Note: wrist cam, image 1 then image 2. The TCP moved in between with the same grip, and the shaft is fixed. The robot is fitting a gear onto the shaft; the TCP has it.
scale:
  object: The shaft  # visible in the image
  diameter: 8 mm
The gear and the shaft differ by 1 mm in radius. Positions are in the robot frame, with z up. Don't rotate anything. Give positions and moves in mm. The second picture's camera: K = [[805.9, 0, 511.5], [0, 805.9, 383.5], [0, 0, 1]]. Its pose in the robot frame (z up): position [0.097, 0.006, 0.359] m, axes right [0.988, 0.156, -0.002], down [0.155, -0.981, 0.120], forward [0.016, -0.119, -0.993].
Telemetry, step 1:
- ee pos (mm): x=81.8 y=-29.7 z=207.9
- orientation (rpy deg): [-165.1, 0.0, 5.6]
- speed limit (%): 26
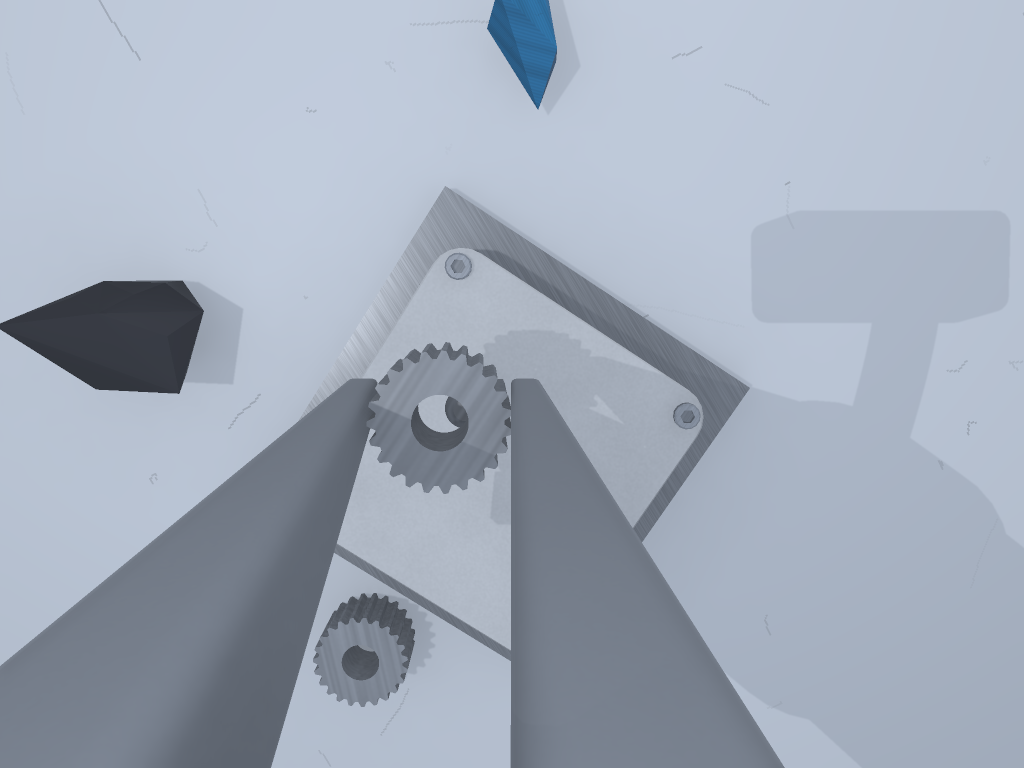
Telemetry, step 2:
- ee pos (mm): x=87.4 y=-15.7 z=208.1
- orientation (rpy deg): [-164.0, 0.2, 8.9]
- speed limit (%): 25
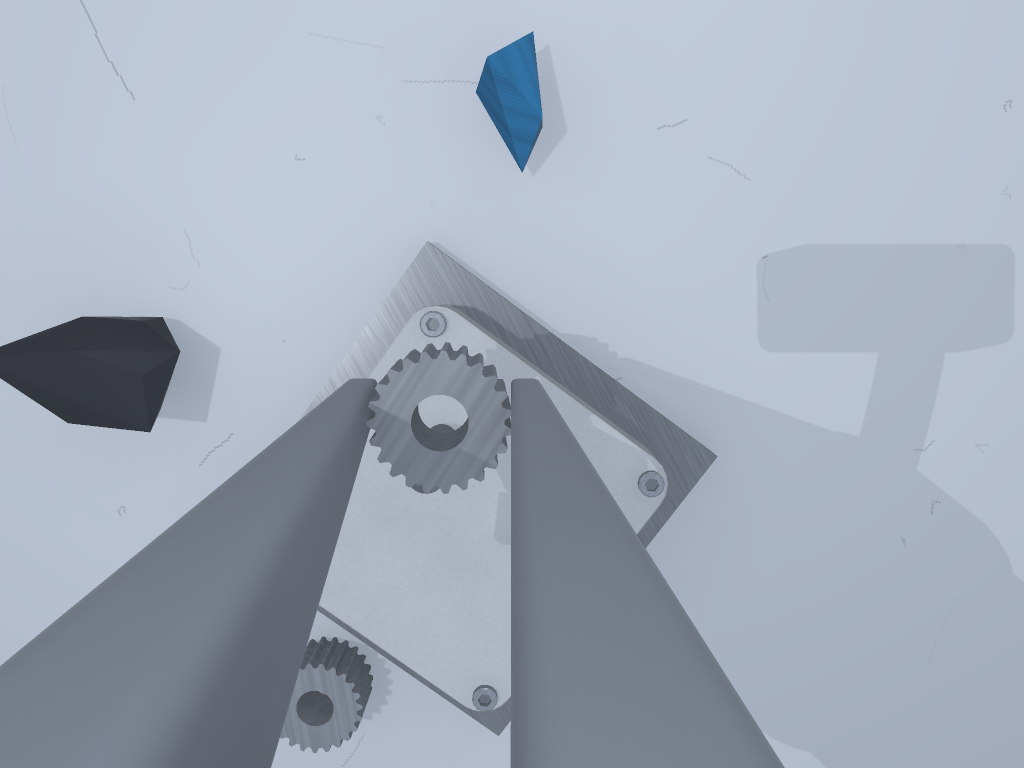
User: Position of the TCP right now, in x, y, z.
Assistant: x=87.4 y=-15.7 z=208.1
